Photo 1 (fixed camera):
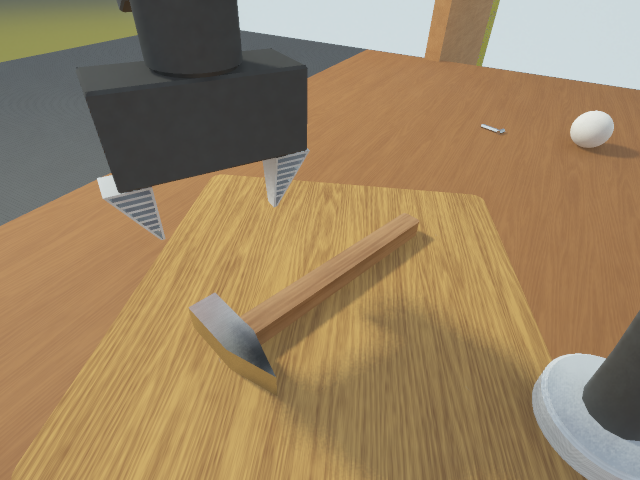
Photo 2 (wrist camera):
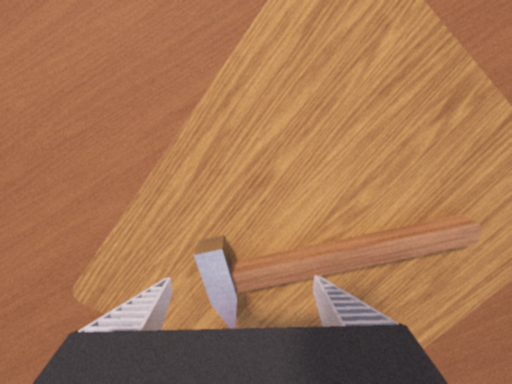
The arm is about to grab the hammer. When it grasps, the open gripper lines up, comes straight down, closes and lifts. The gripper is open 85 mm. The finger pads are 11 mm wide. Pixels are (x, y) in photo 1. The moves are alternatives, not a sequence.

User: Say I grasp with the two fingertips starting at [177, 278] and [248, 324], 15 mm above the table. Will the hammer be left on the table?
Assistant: Yes

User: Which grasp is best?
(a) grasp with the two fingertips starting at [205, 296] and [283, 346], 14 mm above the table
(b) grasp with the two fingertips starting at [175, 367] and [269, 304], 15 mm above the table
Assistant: (a)

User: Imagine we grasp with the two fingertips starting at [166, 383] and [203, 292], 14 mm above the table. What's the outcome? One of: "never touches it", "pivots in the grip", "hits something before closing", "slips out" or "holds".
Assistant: slips out

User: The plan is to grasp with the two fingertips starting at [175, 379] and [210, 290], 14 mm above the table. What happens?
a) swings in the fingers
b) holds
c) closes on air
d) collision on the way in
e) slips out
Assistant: e

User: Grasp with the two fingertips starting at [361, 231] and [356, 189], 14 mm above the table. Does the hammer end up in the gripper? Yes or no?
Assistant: No

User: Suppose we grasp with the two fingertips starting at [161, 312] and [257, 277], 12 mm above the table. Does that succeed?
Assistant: No
